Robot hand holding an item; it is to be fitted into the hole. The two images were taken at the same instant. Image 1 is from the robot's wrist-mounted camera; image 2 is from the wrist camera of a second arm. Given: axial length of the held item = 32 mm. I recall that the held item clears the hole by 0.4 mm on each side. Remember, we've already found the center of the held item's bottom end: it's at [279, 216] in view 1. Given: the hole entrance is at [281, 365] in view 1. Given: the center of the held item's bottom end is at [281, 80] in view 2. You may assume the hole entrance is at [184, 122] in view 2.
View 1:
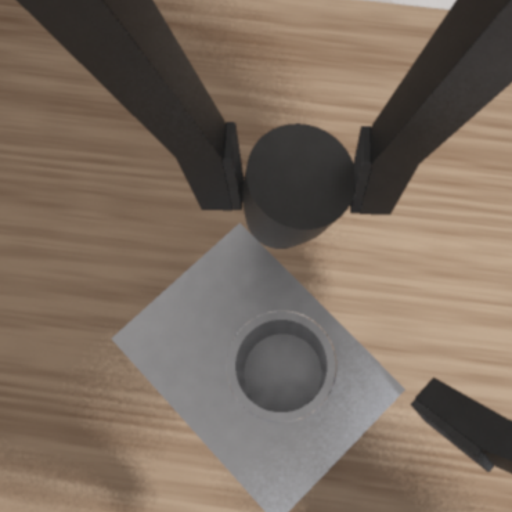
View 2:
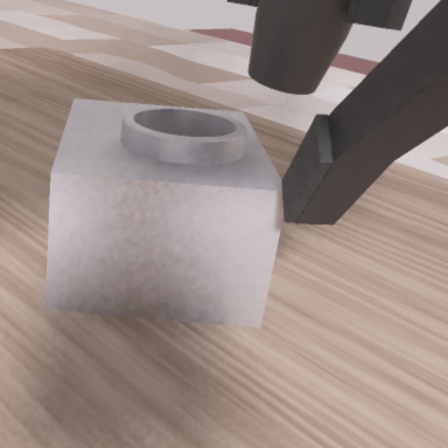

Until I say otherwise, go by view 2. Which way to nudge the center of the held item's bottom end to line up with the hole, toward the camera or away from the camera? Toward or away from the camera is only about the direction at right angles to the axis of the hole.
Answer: toward

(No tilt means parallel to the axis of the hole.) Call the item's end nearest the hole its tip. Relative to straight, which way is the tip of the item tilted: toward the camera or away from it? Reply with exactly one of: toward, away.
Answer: away

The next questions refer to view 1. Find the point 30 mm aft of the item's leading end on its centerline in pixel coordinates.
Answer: [300, 178]

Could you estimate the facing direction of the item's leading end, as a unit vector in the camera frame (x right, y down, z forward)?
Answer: [-0.19, 0.23, 0.96]

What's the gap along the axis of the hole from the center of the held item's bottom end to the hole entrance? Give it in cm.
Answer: 0.6 cm

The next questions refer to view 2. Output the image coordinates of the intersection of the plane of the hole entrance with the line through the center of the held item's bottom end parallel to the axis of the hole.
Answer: [277, 102]

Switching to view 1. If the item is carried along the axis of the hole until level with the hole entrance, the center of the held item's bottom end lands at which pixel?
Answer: [279, 223]

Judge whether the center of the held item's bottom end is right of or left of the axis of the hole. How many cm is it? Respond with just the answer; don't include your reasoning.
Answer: left, 0.1 cm
